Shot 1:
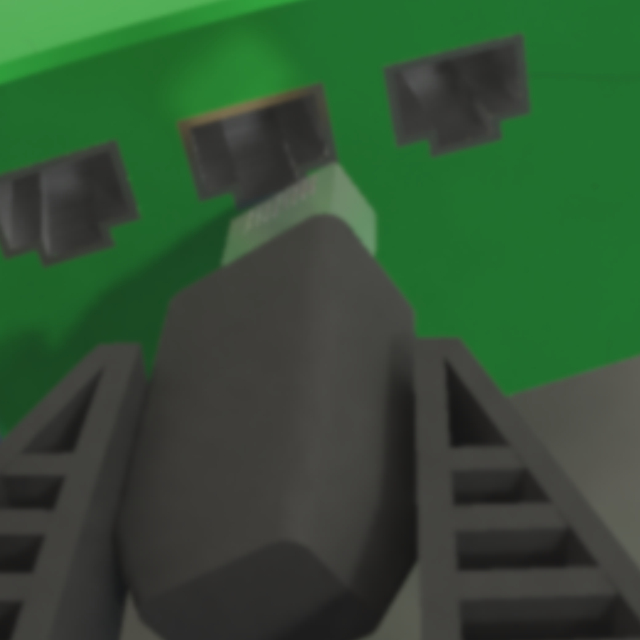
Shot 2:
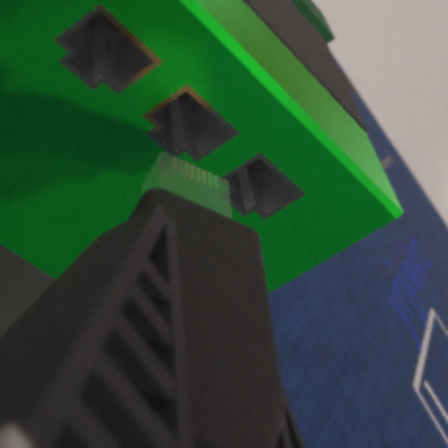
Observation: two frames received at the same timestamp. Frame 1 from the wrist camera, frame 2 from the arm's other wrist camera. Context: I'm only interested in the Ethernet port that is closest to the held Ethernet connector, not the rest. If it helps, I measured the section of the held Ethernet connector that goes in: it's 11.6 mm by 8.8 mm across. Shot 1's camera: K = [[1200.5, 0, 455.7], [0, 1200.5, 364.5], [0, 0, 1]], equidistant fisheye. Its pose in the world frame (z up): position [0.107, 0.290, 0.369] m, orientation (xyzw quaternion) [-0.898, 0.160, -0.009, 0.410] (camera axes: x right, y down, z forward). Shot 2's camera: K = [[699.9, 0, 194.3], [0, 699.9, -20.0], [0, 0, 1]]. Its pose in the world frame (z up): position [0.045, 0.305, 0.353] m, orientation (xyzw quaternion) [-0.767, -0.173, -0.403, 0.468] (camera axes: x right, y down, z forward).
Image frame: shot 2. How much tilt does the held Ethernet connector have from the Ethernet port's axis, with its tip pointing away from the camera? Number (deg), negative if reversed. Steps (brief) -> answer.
If it were straight, the held Ethernet connector would be seen about 47° from end-on
It's seen about 33° from end-on
Its rear end leans 47 - 33 = 14° toward the camera, so its tip points away from the camera
=> 14

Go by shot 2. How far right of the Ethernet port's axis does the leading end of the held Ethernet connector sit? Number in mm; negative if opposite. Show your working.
Tip at [185, 181], Ethernet port at [192, 124]
Gap along the axis ≈ 8.5 mm
Pushed straight in, it lands at [180, 143]
Its miss has a component of 14.5 px left
Scale that way ≈ 6.09 px/mm
Offset = 14.5 / 6.09 = 2.4 mm
=> -2.4

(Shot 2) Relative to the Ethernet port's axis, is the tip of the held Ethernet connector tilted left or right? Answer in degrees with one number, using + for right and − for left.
4

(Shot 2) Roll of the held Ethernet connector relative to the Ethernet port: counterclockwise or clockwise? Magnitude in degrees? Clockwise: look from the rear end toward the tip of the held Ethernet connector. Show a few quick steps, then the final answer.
Across its tip, its midline runs from [152, 166] to [218, 196]
Matched to the Ethernet port, that would run from [161, 156] to [208, 206]
So it's rolled about 24° counterclockwise
=> 24° counterclockwise

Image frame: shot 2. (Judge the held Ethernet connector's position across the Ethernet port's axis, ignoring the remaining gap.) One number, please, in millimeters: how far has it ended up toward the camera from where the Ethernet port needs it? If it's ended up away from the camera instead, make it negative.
-3.8 mm

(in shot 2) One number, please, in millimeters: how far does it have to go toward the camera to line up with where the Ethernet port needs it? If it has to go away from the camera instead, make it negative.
+3.8 mm

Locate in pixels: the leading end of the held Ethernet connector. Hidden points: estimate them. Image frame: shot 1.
[303, 216]

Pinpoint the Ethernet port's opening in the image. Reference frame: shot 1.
[259, 142]

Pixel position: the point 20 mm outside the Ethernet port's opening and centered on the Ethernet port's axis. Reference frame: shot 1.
[299, 254]

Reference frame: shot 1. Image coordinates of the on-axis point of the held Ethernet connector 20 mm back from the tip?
[287, 346]

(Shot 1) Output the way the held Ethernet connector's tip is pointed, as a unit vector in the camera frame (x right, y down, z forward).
[-0.04, -0.61, 0.79]

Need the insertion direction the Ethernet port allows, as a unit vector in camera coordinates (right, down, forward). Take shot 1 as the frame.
[-0.29, -0.61, 0.73]

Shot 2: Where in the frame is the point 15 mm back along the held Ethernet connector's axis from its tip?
[185, 244]

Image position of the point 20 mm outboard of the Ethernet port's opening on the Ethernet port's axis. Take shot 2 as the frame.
[208, 222]

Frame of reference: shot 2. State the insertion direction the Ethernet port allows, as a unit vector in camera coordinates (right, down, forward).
[-0.11, -0.50, 0.86]

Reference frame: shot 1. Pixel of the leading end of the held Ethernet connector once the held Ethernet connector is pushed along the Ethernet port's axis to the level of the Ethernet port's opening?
[286, 172]

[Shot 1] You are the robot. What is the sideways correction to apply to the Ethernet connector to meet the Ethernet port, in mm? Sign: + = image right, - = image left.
-1.5 mm

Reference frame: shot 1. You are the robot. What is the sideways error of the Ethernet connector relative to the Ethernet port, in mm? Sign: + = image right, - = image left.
+1.5 mm
